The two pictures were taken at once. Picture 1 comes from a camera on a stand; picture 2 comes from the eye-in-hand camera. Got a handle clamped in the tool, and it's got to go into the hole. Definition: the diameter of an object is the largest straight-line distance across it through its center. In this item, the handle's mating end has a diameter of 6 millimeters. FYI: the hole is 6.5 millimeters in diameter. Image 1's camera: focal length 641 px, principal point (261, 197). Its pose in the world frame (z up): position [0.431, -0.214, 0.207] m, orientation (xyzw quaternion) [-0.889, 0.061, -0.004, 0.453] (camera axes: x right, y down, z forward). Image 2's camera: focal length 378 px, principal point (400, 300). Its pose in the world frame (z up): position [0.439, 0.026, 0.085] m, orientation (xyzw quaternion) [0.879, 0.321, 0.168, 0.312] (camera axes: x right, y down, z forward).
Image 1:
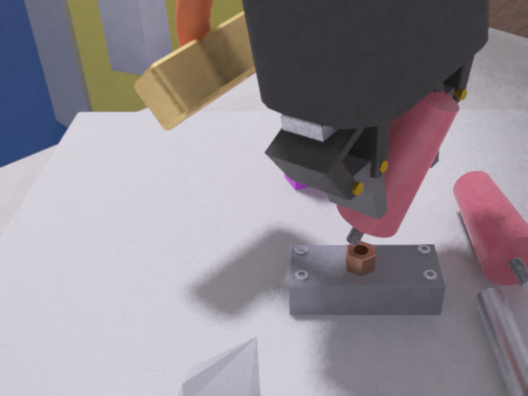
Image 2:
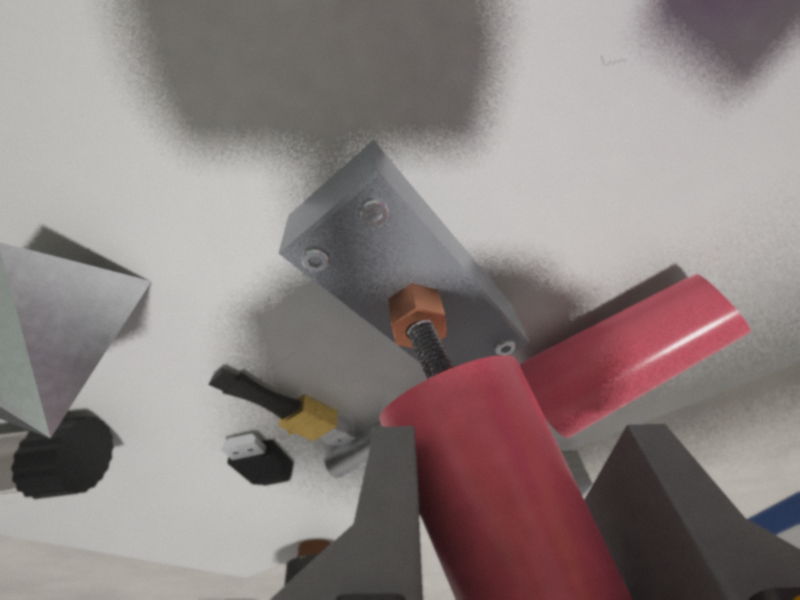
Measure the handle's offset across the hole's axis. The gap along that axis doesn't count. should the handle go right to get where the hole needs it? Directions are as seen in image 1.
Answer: yes
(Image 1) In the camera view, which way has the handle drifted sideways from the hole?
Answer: To the left
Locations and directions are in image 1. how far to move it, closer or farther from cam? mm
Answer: closer, 1.8 mm
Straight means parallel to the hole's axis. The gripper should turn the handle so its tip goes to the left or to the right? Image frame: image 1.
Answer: So the tip goes to the right.
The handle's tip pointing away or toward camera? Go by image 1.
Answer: toward
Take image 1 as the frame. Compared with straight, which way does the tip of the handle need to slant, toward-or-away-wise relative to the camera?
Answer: Away from the camera
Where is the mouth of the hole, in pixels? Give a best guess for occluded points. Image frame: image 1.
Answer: (360, 249)
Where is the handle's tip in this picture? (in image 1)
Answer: (352, 241)
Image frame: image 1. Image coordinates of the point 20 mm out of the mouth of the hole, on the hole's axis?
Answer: (363, 212)
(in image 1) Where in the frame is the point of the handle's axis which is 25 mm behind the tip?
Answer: (377, 196)
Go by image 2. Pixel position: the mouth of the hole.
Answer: (420, 331)
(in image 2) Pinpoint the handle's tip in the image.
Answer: (419, 327)
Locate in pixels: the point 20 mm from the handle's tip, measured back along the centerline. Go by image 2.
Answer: (460, 418)
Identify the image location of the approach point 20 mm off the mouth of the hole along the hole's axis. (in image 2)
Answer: (434, 409)
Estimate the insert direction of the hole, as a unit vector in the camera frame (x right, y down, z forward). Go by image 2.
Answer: [-0.09, -0.66, 0.75]
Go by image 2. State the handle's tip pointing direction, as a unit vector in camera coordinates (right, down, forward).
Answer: [-0.35, -0.80, 0.49]
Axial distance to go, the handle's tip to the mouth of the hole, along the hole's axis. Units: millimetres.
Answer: 3.0 mm
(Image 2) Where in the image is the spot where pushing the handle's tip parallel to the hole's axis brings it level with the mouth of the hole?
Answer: (417, 317)
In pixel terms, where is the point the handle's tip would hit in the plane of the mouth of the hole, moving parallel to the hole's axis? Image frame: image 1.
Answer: (351, 246)
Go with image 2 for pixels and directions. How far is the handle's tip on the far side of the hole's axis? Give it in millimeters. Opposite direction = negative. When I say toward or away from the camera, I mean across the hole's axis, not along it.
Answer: -4.3
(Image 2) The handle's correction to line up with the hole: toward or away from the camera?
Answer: Away
